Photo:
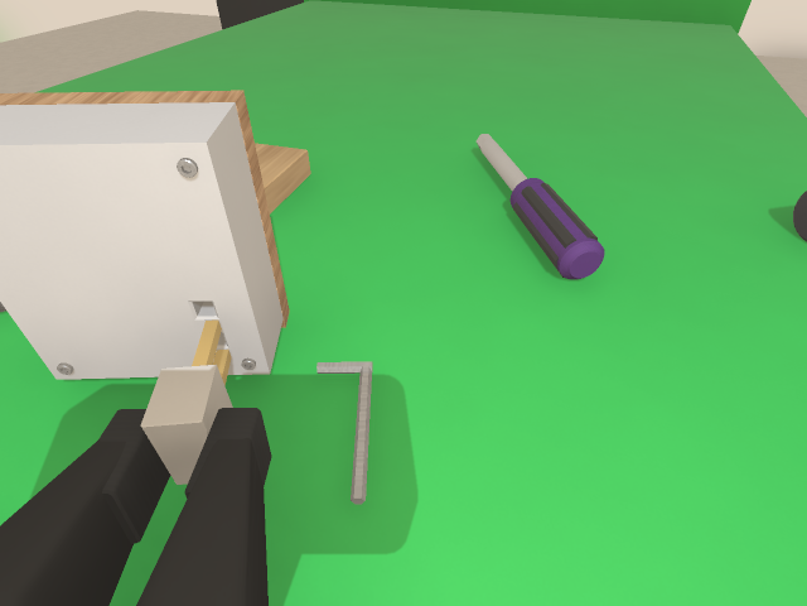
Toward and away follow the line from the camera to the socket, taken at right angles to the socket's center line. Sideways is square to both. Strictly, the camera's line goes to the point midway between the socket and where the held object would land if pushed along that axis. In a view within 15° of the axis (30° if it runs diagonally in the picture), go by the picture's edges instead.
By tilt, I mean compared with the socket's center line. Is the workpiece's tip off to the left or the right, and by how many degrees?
The left, 4°

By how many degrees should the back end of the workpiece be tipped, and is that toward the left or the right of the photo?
4°, toward the left.

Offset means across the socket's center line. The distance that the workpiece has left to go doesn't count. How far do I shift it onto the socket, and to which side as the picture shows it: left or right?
4 mm to the left

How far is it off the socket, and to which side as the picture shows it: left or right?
4 mm to the right

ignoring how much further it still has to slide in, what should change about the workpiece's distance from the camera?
make it closer

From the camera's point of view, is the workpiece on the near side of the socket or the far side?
The far side.

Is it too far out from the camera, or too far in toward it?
Too far out from the camera, 3 mm.
